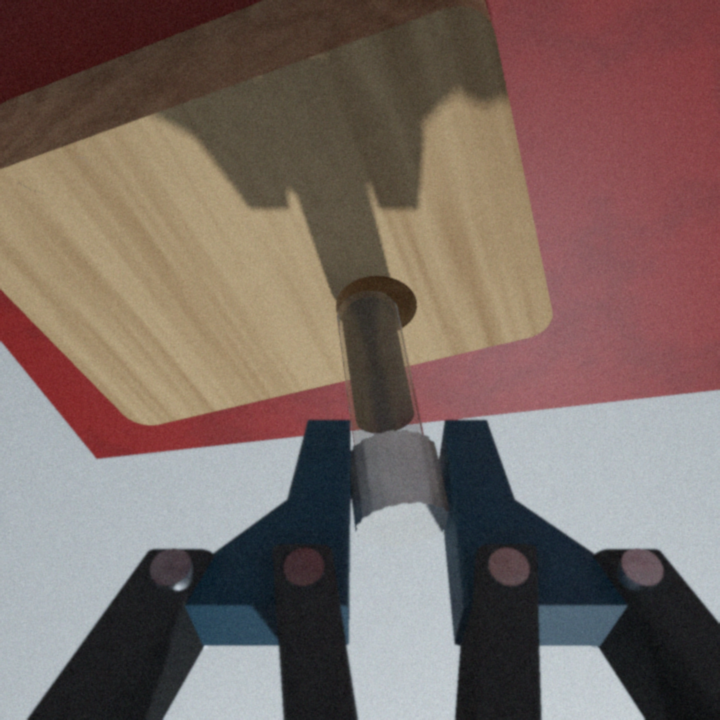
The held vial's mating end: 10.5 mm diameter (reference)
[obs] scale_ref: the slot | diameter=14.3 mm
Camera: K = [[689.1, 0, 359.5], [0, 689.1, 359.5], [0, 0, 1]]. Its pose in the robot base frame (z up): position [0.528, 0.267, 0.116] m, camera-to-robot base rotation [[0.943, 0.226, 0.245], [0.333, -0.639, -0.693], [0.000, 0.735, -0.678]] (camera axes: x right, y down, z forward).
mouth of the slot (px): (376, 306)
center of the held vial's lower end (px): (366, 310)
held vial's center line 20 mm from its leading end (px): (383, 405)
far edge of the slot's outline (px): (376, 335)
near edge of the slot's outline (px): (376, 275)
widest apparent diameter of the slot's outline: 81 px
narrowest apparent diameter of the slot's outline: 60 px
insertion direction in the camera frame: [0.00, -0.73, 0.68]
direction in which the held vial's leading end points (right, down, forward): [-0.12, -0.77, 0.62]
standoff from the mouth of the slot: 2.3 mm
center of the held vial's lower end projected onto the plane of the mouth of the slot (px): (366, 301)

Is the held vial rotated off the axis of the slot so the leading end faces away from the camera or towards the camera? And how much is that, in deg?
4° towards

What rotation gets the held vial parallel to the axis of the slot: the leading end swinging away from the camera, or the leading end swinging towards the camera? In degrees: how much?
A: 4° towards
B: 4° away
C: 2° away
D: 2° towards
B

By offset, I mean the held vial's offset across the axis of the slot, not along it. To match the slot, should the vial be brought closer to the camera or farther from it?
Farther

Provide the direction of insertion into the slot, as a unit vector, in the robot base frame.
[0.00, 0.00, -1.00]

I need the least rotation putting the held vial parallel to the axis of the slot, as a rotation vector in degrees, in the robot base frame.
[-1, -8, 0]

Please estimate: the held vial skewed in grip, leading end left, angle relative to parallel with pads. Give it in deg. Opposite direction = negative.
7

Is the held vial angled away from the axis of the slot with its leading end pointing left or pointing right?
left

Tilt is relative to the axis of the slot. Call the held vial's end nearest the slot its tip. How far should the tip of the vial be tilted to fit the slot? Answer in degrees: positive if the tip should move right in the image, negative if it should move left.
+7°

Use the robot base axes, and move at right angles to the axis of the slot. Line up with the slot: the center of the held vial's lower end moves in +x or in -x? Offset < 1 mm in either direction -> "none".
+x

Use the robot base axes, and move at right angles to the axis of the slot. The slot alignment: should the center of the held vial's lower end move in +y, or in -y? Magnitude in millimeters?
0.7 mm -y
